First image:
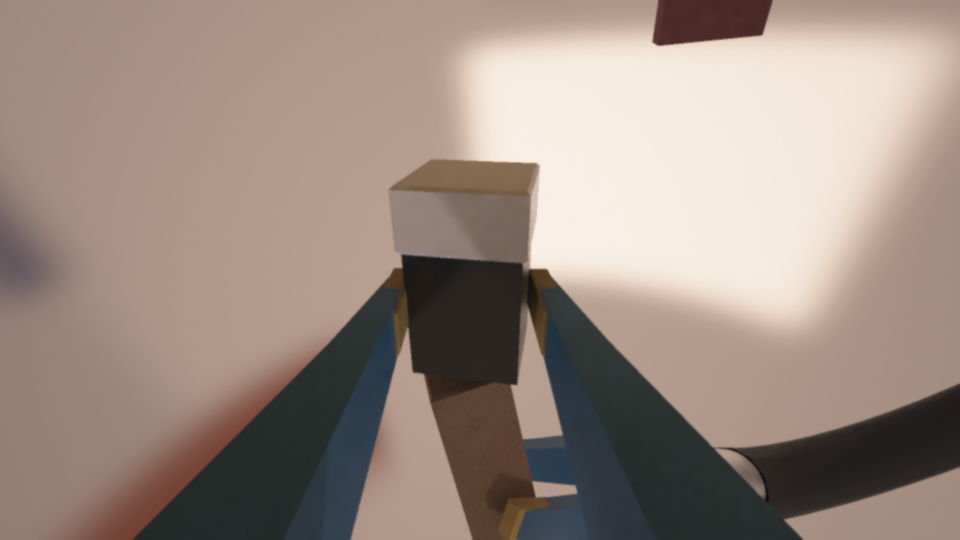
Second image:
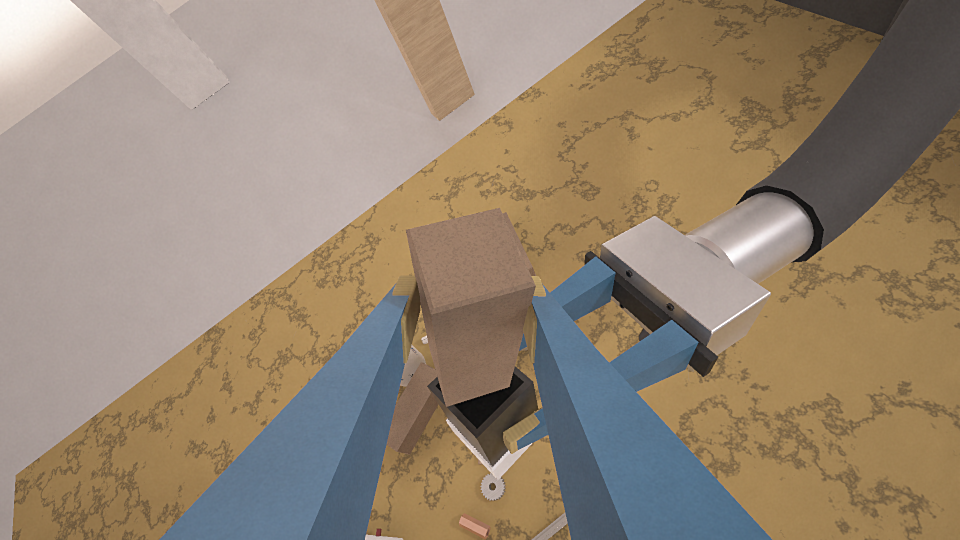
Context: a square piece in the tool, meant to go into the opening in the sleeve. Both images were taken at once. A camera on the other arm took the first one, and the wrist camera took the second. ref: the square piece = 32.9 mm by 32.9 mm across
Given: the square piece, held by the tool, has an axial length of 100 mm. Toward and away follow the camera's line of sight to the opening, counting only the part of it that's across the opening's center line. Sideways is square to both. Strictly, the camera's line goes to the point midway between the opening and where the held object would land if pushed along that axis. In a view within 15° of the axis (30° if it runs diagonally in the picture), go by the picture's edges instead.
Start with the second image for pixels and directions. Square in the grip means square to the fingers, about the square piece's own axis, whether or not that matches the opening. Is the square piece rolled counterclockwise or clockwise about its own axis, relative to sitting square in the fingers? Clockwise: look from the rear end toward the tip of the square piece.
Counterclockwise

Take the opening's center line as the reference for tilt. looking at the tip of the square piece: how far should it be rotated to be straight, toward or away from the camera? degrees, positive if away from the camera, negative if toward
-11°

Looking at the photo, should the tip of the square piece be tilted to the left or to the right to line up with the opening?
To the right.

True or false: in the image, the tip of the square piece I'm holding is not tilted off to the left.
False

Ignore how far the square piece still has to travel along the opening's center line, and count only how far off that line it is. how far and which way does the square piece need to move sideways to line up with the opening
1.7 mm right

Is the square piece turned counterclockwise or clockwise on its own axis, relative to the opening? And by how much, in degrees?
Clockwise, 25°

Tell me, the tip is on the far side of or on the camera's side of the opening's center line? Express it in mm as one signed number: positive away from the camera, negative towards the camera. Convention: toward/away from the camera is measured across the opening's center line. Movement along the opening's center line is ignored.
5.4

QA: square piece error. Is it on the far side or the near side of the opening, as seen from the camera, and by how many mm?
Far side, 5.4 mm
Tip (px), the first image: (461, 367)
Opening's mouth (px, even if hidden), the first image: (474, 347)
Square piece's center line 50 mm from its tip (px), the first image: (485, 456)
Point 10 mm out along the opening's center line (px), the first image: (474, 366)
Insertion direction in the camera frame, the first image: [0.00, -0.89, -0.46]
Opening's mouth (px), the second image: (478, 383)
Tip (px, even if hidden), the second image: (468, 367)
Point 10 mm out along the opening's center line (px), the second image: (475, 375)
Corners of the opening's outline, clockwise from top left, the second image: (435, 385), (480, 344), (524, 382), (477, 429)
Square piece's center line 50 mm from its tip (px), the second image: (468, 324)
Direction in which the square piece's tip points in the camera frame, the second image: [-0.02, 0.52, 0.85]
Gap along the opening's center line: 11.0 mm
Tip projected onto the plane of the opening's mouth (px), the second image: (472, 376)
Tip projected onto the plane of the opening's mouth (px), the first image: (460, 346)
